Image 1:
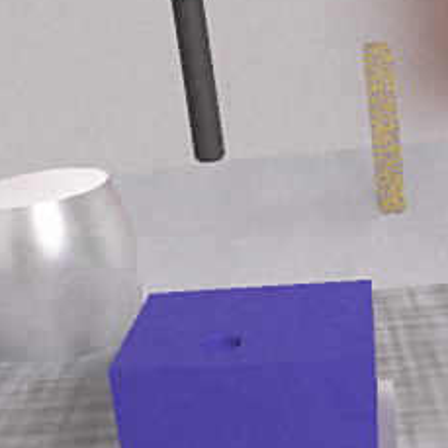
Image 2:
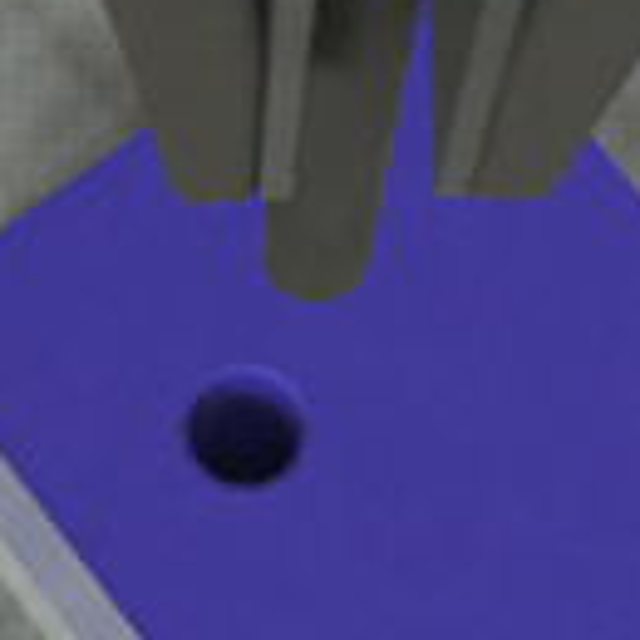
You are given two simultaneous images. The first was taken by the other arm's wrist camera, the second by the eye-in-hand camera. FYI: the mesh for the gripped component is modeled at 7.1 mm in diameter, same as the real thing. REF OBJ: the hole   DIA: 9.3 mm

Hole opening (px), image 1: [221, 342]
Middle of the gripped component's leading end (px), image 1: [210, 160]
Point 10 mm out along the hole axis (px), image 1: [216, 303]
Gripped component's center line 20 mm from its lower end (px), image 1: [198, 73]
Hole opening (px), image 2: [245, 427]
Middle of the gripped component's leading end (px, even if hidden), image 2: [313, 255]
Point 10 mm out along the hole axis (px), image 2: [248, 392]
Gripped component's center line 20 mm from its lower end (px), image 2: [329, 143]
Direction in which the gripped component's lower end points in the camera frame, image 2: [-0.01, 0.26, 0.97]
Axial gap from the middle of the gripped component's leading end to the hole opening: 44.0 mm
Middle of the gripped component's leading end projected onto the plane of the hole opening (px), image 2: [287, 434]
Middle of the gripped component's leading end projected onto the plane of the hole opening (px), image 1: [232, 337]
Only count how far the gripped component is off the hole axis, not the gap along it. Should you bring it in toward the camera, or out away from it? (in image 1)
In toward the camera
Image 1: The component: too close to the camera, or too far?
Too far
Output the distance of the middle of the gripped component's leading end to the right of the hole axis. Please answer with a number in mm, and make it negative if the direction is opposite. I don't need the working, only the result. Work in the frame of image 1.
2.8
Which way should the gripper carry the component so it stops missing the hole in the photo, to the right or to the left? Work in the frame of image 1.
It should carry it to the left.
